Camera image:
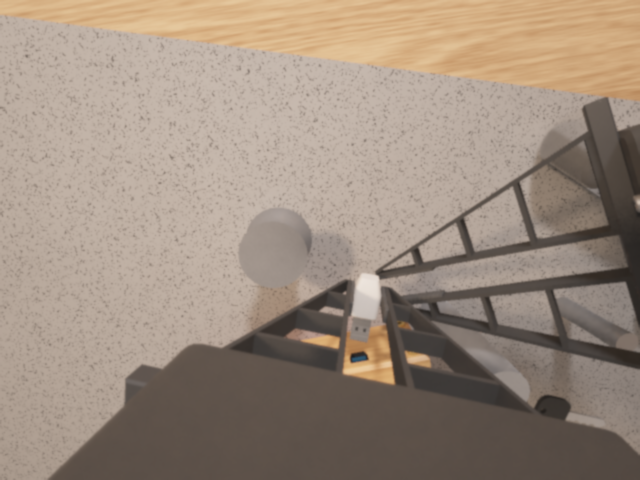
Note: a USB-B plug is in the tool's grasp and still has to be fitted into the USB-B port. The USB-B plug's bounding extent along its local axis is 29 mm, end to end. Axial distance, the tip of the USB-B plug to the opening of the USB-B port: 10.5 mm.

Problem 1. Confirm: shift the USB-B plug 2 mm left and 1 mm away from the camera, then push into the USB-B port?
No. Tilt the USB-B plug's back end 19 deg left and 2 deg towards the camera, pivoting on its tip. Roll it 9 deg counterclockwise, as seen from its back end. Then make that move, and guide it straight in.
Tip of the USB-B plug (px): (358, 337)
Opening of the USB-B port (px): (358, 356)
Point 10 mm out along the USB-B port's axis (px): (355, 338)
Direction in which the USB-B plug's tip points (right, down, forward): [-0.15, 0.97, 0.20]
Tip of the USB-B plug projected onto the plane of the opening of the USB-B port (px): (362, 357)
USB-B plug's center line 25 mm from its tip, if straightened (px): (349, 287)
